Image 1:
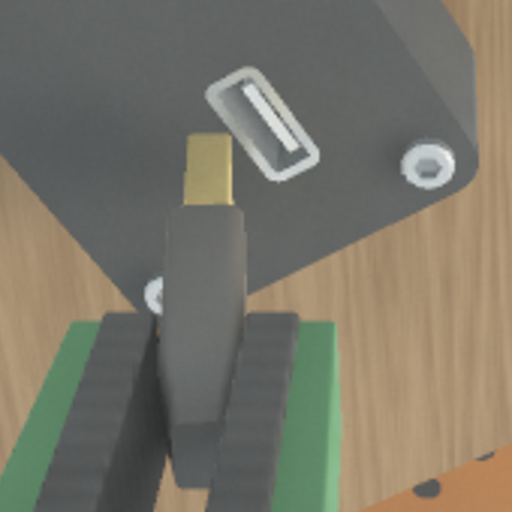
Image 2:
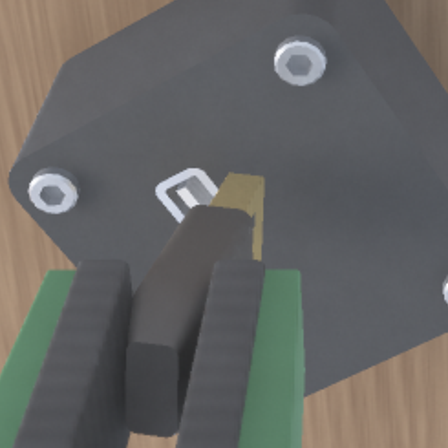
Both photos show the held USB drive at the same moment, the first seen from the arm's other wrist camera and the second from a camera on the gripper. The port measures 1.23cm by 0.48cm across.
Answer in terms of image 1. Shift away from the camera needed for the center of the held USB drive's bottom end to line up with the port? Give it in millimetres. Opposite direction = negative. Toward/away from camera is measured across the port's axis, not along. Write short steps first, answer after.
Image 1: tip at [211, 173], port at [263, 125]
Image 2: tip at [245, 219], port at [207, 217]
Let g be the gap along the axis, d the offset away from image 1's camera, and s the offset to the right in image 1
s ≈ -4.3 mm
In image 1 it looks 6.4 mm out along the axis: 0.52 g + 0.85 d + 0.02 s = 6.4
In image 2 it looks -0.7 mm out along the axis: 0.61 g - 0.79 d - 0.03 s = -0.7
Solving: g = 4.8 mm, d = 4.7 mm
Final answer: -4.7

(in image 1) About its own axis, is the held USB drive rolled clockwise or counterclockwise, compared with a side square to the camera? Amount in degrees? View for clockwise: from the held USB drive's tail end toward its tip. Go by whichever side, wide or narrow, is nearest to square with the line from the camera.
counterclockwise, 4°

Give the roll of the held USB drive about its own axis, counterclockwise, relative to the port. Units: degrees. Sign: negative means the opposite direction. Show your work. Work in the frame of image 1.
Across its tip, its midline runs from [190, 173] to [231, 172]
Matched to the port, that would run from [194, 181] to [227, 164]
So it's rolled about 34° clockwise
Final answer: -34

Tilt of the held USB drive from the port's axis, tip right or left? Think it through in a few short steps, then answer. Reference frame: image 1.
Tip at [211, 173]
30 mm back along its center line: [203, 394]
If it were straight, that would be at [158, 351]
The difference has a component of 54.3 px right
At about 10.89 px/mm, that's 54.3 / 10.89 = 5.0 mm
Its tail end leans asin(5.0 / 30) = 10° that way, so its tip points left
Final answer: left

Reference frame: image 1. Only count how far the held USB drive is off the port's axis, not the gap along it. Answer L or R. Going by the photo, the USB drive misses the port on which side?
L

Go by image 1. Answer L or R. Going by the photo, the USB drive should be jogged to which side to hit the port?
R

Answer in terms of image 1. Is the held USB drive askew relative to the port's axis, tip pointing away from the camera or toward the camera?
toward

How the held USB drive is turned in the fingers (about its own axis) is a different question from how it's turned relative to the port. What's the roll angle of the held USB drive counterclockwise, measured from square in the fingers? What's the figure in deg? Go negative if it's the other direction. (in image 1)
-4
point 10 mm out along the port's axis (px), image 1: [252, 173]
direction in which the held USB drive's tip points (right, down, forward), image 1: [-0.12, -0.61, 0.79]
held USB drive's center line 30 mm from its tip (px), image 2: [172, 351]
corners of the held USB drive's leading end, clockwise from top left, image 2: [228, 171], [265, 175], [261, 265], [225, 261]
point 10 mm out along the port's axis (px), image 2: [195, 268]
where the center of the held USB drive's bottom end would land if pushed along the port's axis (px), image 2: [249, 195]
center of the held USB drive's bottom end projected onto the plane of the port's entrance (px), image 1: [217, 150]

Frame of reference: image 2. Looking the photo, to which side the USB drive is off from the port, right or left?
Right

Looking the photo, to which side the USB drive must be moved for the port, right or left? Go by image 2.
Left

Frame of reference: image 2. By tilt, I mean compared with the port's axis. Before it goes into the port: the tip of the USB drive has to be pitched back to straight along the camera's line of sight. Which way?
Toward the lens
